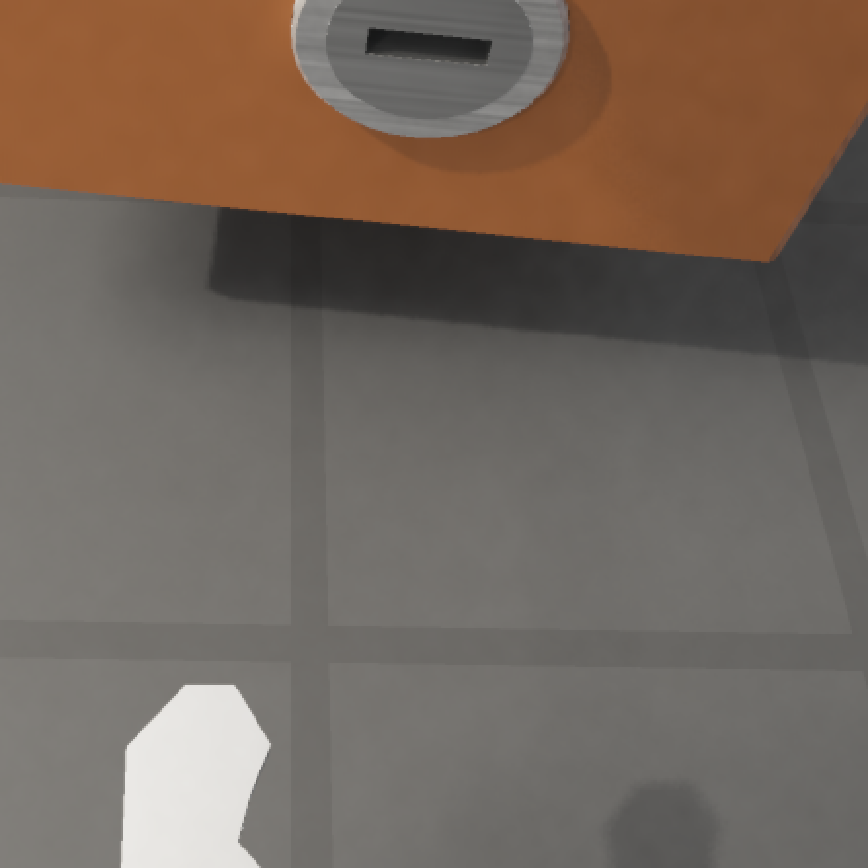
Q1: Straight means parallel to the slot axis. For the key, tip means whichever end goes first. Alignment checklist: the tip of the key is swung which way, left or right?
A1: left

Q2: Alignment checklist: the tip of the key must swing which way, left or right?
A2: right

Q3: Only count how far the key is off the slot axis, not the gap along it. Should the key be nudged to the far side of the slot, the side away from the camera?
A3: No

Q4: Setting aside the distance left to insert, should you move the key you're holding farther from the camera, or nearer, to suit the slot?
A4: Nearer

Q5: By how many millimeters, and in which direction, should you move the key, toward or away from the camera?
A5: 4.2 mm toward the camera

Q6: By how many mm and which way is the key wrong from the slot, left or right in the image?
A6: 9.7 mm left

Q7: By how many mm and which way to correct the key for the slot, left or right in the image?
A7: 9.7 mm right

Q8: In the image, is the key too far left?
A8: Yes
